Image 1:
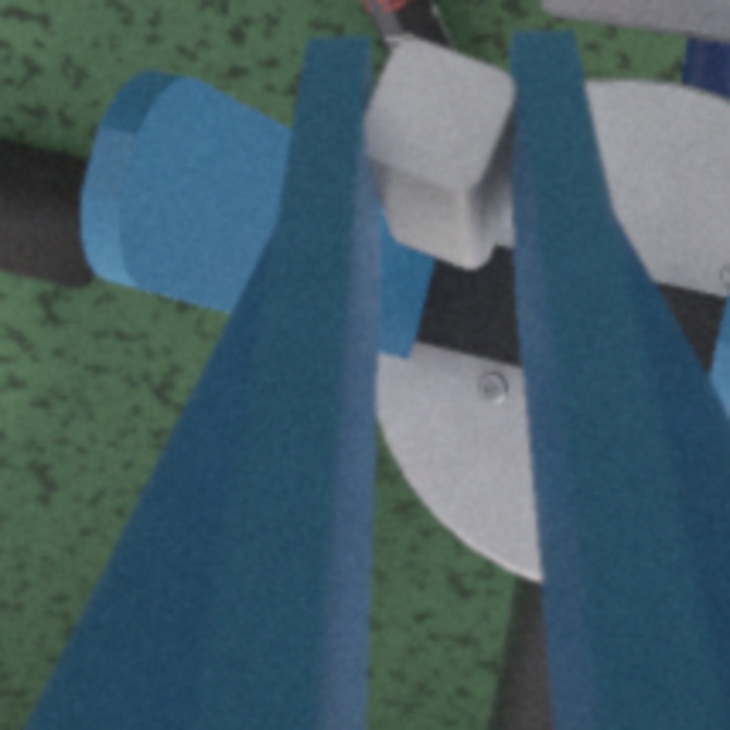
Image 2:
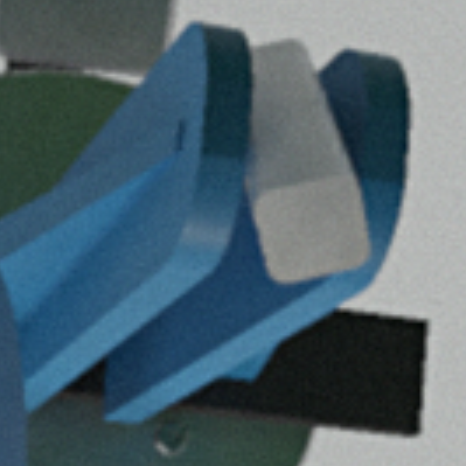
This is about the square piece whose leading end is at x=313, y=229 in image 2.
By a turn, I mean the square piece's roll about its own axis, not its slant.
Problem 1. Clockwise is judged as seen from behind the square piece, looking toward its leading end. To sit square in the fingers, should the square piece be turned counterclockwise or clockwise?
counterclockwise
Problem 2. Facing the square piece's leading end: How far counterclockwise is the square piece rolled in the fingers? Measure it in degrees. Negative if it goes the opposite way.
+24
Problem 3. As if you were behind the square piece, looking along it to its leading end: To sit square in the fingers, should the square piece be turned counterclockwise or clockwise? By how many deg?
24 degrees counterclockwise
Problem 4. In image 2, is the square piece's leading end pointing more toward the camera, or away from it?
toward
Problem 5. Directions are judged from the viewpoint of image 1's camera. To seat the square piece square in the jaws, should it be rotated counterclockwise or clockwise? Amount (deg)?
24 degrees counterclockwise
